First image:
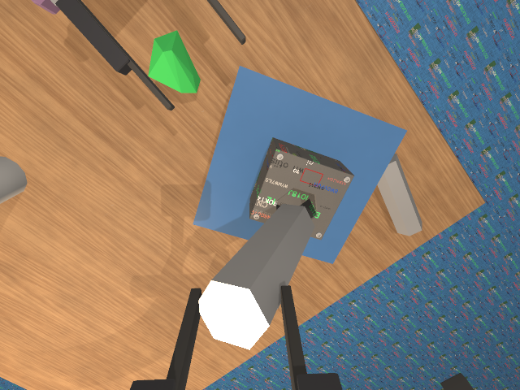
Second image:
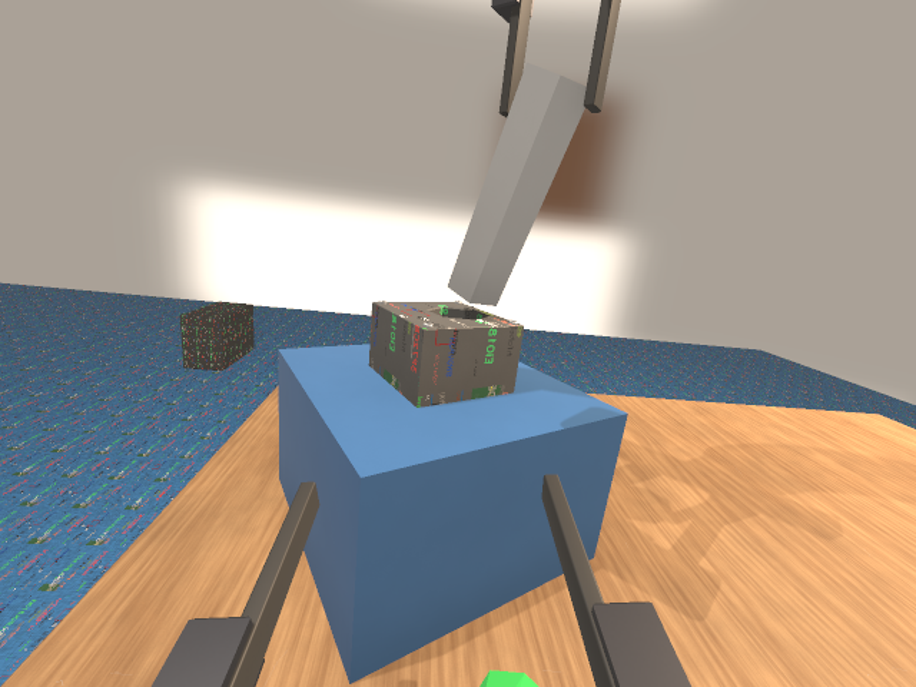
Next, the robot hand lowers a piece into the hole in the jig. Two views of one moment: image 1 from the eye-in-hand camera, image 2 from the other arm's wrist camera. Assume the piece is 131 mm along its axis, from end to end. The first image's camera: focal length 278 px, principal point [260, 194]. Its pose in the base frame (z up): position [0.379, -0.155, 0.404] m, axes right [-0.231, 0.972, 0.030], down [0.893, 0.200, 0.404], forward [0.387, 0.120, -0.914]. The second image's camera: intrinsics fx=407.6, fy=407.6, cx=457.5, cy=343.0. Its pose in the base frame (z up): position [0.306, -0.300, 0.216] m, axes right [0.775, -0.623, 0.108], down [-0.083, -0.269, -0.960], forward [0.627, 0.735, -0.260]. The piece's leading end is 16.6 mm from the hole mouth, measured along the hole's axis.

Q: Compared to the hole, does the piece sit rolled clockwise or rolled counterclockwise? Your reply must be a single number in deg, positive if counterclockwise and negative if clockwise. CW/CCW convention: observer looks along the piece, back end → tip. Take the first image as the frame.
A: 20
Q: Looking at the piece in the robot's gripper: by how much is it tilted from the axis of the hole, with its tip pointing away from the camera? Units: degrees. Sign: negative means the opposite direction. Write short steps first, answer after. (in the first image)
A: Tip at [292, 223]
50 mm back along its center line: [277, 246]
If it were straight, that would be at [301, 255]
The difference has a component of 12.5 px towards the camera
At about 1.08 px/mm, that's 12.5 / 1.08 = 11.6 mm
Its back end leans asin(11.6 / 50) = 13° that way, so its tip points away from the camera
Final answer: 13
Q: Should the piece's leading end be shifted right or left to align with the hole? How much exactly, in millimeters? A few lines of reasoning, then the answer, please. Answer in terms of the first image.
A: Tip at [292, 223], hole at [296, 208]
Gap along the axis ≈ 16.6 mm
Pushed straight in, it lands at [290, 214]
Its miss has a component of 8.0 px left
Scale that way ≈ 1.03 px/mm
Offset = 8.0 / 1.03 = 7.8 mm
Final answer: Right, 7.8 mm
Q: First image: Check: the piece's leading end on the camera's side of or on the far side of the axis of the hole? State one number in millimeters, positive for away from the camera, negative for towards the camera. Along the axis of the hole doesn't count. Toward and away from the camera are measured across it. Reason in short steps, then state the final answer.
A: The first image: tip at [292, 223], hole at [296, 208]
The second image: tip at [474, 290], hole at [458, 312]
Let g be the gap along the axis, d the offset away from the first image's camera, and s the offset to the right in the first image
s ≈ -7.8 mm
In the first image it looks 11.8 mm out along the axis: 0.47 g + 0.88 d + 0.03 s = 11.8
In the second image it looks 16.6 mm out along the axis: 0.98 g + 0.18 d + 0.06 s = 16.6
Solving: g = 16.5 mm, d = 4.8 mm
Final answer: 4.8
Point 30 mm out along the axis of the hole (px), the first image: [302, 223]
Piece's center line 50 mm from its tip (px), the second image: [501, 222]
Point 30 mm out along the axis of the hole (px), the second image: [463, 269]
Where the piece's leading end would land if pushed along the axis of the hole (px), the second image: [471, 313]
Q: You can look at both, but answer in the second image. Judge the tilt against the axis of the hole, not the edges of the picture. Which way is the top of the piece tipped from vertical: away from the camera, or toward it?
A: toward
